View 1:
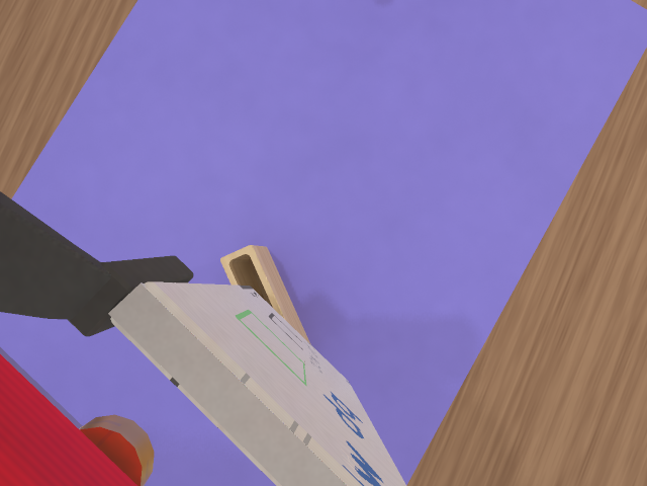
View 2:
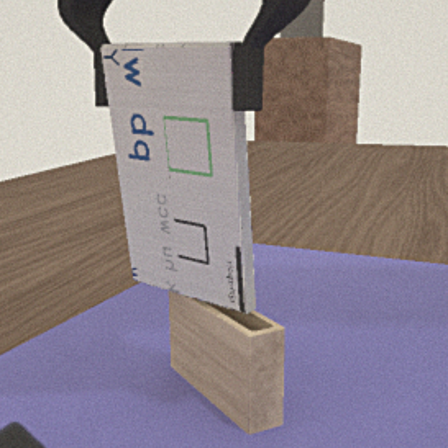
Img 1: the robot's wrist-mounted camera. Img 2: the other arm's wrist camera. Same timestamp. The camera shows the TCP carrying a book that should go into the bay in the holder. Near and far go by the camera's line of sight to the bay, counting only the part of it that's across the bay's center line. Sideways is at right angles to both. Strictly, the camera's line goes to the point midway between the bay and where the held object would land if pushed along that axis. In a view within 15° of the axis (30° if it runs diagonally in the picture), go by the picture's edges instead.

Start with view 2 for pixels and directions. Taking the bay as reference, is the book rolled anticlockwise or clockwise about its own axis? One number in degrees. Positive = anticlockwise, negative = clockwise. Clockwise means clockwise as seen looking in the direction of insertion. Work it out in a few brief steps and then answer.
Across its tip, its midline runs from (139, 278) to (250, 310)
Matched to the bay, that would run from (160, 270) to (227, 321)
So it's rolled about 22° anticlockwise
Final answer: 22

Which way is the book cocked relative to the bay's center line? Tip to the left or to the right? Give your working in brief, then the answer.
Tip at (191, 293)
50 mm back along its center line: (179, 177)
If it were straight, that would be at (188, 174)
The difference has a component of 8.7 px to the left
At about 2.55 px/mm, that's 8.7 / 2.55 = 3.4 mm
Its back end leans asin(3.4 / 50) = 4° that way, so its tip points to the right
Final answer: Right

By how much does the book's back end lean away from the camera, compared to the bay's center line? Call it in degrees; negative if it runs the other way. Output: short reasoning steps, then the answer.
If it were straight, the book would be seen about 71° from end-on
It's seen about 65° from end-on
Its back end leans 71 - 65 = 6° nearer to the camera, so its tip points further from the camera
Final answer: -6

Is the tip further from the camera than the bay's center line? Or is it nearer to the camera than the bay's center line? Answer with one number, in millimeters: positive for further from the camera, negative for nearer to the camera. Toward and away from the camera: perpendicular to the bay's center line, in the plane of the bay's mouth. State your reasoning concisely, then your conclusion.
View 2: tip at (191, 293), bay at (221, 303)
View 1: tip at (293, 339), bay at (267, 322)
Let g be the gap along the axis, d the offset away from view 2's camera, and s the offset to the right in view 2
s ≈ -12.3 mm
In view 2 it looks 4.4 mm out along the axis: 0.94 g + 0.34 d + 0.01 s = 4.4
In view 1 it looks -0.9 mm out along the axis: 0.26 g + 0.8 d + 0.54 s = -0.9
Solving: g = 2.5 mm, d = 6.4 mm
Final answer: 6.4

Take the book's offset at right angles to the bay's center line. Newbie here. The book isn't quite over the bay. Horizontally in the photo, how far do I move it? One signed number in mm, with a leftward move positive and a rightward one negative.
-12.3 mm

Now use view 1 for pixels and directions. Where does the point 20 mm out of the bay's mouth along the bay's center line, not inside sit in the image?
(258, 334)

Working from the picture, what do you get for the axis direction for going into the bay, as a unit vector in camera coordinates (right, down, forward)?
[-0.02, 0.04, 1.00]

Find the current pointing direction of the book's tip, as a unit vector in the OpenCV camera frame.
[-0.10, 0.14, 0.98]

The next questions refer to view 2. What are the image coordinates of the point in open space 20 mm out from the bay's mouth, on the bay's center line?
(220, 256)

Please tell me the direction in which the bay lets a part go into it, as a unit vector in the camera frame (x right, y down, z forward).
[0.01, 0.95, 0.31]

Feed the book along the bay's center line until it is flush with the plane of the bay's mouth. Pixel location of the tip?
(191, 298)

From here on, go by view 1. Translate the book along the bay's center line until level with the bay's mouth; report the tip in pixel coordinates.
(293, 338)

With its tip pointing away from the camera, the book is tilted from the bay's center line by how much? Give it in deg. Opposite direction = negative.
7

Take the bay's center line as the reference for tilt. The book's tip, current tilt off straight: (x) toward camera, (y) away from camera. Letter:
y
